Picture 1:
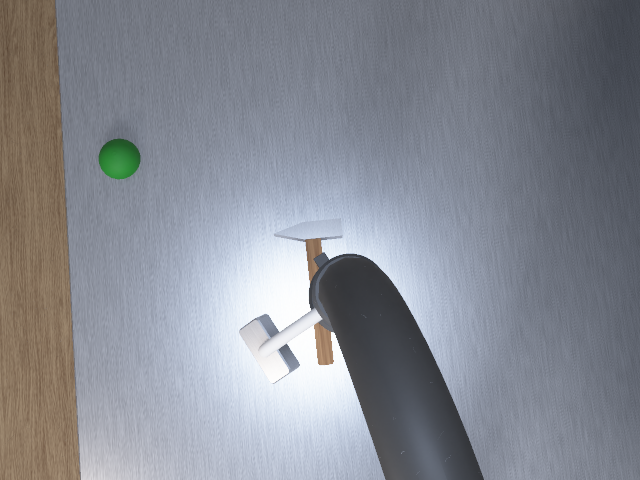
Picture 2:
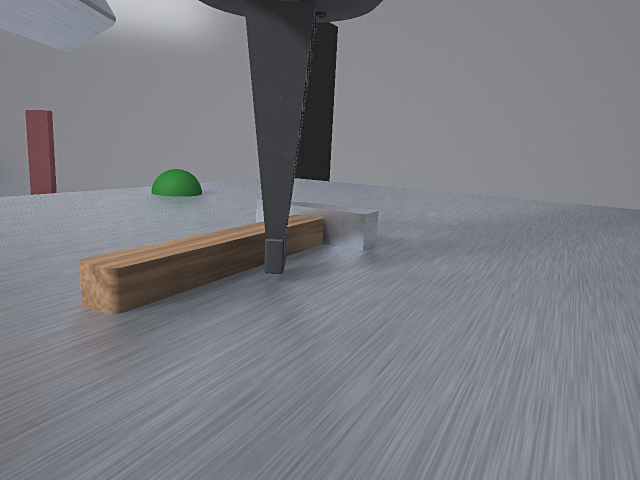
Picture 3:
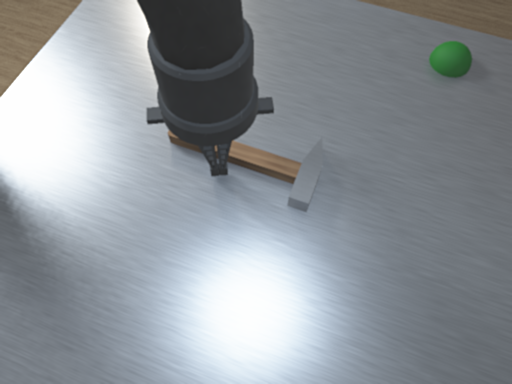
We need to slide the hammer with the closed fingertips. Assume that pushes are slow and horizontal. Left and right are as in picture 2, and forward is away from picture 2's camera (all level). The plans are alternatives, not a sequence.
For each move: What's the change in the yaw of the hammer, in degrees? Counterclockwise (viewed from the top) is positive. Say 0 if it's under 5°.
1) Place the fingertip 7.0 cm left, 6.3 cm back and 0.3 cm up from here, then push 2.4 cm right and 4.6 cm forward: 0
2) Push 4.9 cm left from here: -17
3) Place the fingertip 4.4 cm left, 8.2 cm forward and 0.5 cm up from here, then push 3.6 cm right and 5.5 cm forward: -25
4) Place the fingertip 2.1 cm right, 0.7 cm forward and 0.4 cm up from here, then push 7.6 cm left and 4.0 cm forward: -41
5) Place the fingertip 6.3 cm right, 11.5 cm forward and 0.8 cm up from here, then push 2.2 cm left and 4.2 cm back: -28
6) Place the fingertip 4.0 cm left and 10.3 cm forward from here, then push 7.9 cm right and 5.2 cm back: 58
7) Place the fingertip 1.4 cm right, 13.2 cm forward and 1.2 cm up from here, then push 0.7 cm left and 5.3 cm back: 32
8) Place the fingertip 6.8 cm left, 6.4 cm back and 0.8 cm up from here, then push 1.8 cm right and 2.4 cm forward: 0
